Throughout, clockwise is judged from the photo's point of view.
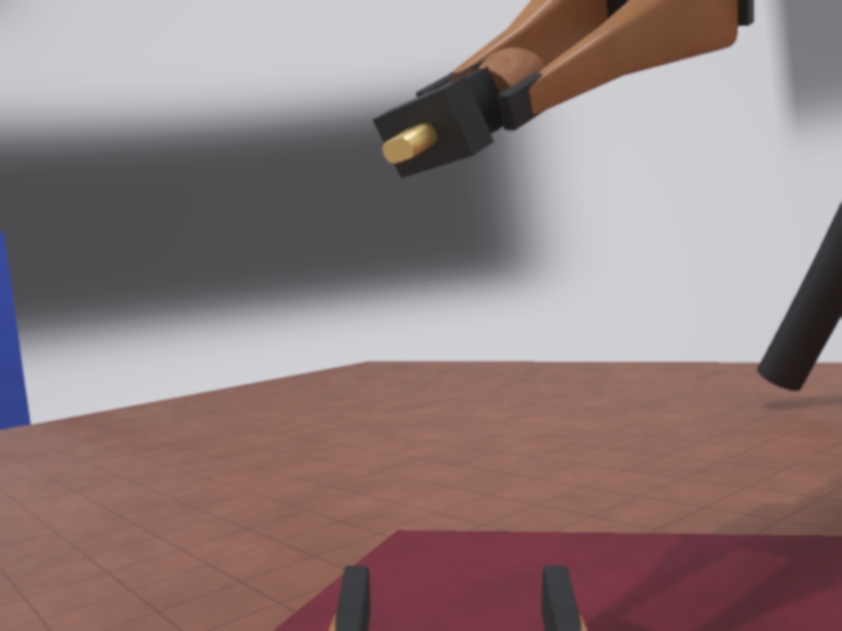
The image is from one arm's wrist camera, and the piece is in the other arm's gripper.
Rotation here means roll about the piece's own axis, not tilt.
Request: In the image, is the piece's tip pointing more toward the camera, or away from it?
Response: Toward
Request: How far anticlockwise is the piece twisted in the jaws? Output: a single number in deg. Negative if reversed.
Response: 18
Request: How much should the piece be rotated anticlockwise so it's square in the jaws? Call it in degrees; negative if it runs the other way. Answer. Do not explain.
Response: -18
